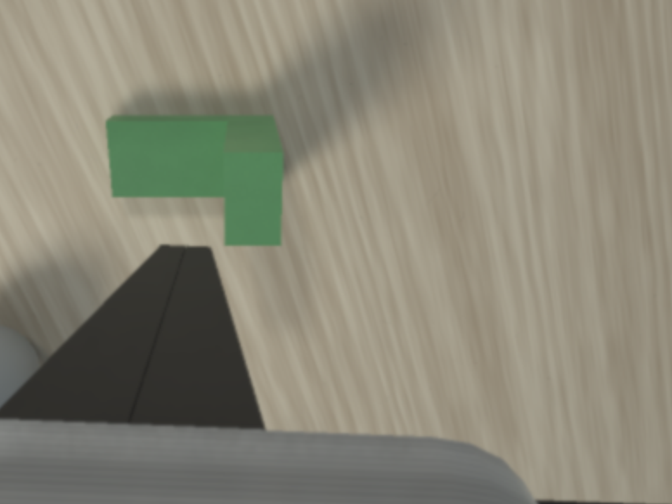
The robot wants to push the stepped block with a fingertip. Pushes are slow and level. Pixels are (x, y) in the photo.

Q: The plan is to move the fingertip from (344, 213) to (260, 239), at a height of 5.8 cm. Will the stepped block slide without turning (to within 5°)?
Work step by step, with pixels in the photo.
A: In the photo, it goes mostly left.
The center of mass is at (222, 166). Projected to the push's height, it's at (218, 196).
The push's line passes below the center of mass.
Pushing left, below the center of mass, turns it clockwise.
Answer: No
